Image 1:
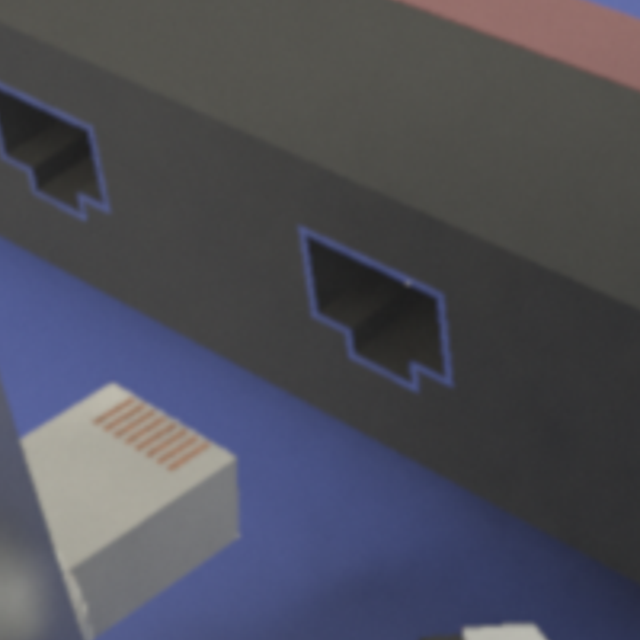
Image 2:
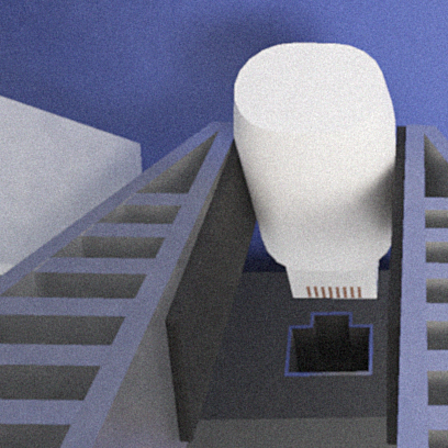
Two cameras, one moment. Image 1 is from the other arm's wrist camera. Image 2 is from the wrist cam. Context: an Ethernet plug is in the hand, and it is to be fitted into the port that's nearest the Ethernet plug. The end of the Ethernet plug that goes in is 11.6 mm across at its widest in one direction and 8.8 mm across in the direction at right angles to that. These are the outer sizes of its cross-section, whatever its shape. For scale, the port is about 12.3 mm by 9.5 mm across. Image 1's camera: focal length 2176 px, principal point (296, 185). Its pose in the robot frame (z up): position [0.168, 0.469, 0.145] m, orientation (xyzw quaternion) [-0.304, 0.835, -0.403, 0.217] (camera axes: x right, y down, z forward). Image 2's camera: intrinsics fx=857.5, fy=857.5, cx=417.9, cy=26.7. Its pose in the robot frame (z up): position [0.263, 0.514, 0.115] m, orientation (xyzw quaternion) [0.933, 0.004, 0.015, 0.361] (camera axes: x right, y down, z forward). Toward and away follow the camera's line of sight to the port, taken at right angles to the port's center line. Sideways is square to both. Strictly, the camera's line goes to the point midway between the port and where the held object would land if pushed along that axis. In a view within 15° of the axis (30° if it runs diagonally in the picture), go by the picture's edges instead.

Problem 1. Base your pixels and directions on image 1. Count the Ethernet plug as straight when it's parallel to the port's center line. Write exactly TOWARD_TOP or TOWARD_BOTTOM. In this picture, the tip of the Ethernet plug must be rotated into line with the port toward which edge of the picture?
TOWARD_TOP

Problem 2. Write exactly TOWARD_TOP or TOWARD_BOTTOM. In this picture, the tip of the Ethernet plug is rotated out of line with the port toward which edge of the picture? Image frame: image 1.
TOWARD_BOTTOM

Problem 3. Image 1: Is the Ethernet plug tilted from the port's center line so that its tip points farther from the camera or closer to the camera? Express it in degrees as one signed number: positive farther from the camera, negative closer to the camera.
+6

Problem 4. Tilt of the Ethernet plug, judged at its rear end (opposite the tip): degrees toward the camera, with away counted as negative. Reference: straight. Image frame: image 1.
6°

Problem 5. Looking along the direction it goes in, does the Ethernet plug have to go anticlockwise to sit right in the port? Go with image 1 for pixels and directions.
Yes

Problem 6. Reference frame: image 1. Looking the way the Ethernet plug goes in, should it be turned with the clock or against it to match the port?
Against it

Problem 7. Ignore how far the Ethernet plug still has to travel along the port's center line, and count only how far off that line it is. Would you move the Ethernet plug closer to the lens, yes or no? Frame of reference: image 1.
Yes

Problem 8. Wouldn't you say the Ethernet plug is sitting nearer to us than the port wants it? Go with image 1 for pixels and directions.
No
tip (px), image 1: (177, 457)
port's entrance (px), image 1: (375, 305)
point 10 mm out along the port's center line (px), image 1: (276, 383)
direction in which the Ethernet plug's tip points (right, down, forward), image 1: [0.68, -0.39, 0.62]
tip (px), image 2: (336, 276)
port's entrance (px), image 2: (329, 349)
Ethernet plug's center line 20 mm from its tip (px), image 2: (326, 206)
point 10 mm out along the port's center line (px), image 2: (326, 316)
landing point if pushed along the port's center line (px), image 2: (342, 338)
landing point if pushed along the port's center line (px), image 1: (358, 315)
